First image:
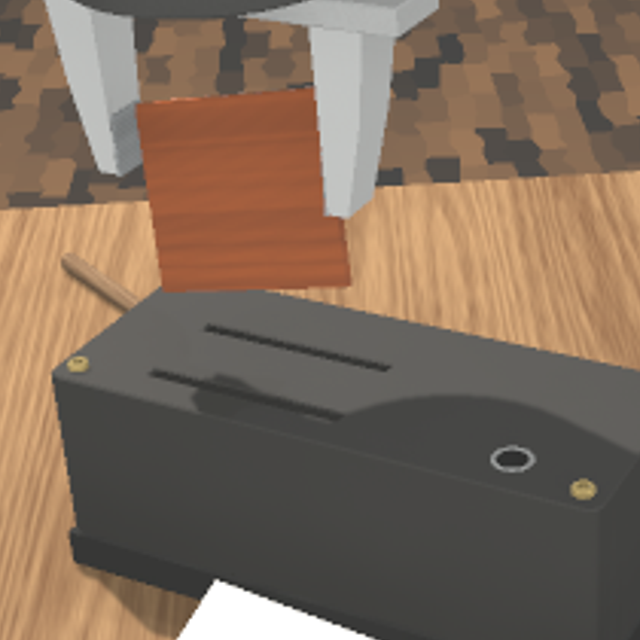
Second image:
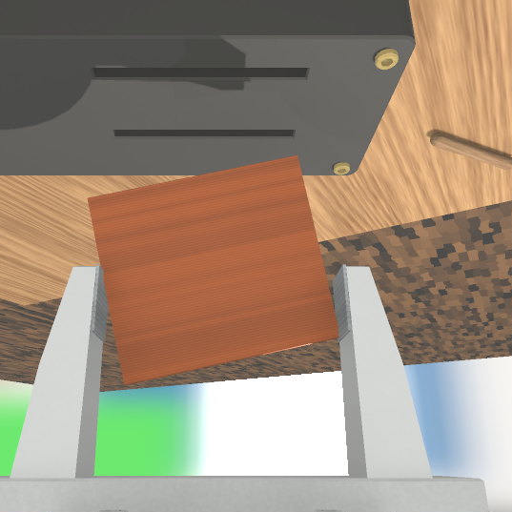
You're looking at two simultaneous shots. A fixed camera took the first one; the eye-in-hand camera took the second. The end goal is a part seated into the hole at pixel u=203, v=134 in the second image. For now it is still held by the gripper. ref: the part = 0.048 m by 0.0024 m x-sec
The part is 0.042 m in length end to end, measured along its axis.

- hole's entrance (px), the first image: [295, 346]
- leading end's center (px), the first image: [255, 289]
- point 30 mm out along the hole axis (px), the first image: [285, 229]
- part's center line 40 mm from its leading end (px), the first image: [228, 104]
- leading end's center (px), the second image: [193, 177]
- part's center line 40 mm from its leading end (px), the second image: [231, 352]
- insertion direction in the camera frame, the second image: [0.00, -0.94, 0.33]
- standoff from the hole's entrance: 23.3 mm
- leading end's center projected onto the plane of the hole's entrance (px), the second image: [195, 93]
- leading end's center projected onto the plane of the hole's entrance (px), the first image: [264, 381]
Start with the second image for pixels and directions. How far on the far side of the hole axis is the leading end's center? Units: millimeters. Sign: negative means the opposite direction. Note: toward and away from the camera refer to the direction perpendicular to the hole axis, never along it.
-16.1
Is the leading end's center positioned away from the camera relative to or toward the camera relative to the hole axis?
toward
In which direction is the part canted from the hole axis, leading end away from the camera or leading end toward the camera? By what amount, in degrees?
toward, 13 deg
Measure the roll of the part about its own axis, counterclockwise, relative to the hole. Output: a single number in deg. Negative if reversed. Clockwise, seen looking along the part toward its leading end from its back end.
0
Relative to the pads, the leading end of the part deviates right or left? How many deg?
left, 12 deg
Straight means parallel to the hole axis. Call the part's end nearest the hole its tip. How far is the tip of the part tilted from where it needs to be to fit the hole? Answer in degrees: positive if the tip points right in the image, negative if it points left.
-13°
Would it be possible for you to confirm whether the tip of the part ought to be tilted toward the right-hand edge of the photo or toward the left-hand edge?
It ought to be tilted toward the right-hand edge.
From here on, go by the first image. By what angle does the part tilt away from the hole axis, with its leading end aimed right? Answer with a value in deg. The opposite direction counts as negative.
+3
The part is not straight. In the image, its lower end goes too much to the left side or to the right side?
right
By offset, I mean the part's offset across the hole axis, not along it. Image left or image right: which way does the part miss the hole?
Image left
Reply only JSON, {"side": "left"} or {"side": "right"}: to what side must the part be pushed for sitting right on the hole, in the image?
{"side": "right"}
